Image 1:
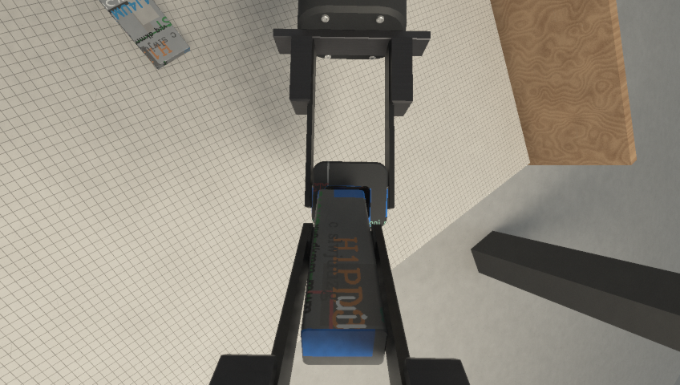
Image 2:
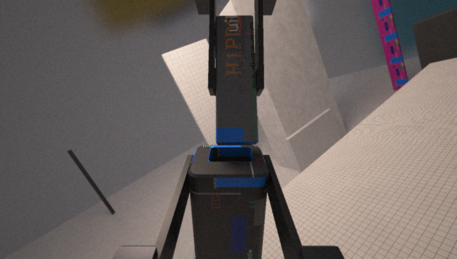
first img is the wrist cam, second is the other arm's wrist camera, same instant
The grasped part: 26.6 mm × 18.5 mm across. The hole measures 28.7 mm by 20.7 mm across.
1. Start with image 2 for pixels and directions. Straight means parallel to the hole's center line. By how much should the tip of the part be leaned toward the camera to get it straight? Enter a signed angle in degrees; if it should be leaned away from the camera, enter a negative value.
-30°

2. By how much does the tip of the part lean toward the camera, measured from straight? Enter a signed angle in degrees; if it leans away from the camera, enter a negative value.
30°

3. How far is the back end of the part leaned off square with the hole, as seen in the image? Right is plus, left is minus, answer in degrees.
-2°

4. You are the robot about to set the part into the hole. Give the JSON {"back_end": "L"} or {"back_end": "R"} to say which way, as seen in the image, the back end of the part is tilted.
{"back_end": "L"}

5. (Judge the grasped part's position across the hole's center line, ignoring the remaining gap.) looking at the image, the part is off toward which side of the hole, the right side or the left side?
the right side

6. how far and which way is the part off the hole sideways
3.7 mm right

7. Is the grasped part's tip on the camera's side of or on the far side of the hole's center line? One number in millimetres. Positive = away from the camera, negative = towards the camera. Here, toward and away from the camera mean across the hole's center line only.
0.4
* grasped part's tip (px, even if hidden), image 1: (340, 203)
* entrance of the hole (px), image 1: (346, 202)
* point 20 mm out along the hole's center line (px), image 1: (347, 203)
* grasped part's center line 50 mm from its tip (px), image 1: (342, 262)
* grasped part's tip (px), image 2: (236, 144)
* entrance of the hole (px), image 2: (231, 153)
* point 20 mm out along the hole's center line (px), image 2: (231, 125)
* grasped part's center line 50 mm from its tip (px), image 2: (235, 73)
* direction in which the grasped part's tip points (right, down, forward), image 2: [0.02, 0.98, -0.17]
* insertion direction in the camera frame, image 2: [0.00, 0.94, 0.34]
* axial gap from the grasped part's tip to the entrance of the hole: 7.2 mm
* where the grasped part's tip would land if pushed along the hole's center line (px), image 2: (236, 153)
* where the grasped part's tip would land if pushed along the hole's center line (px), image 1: (340, 202)
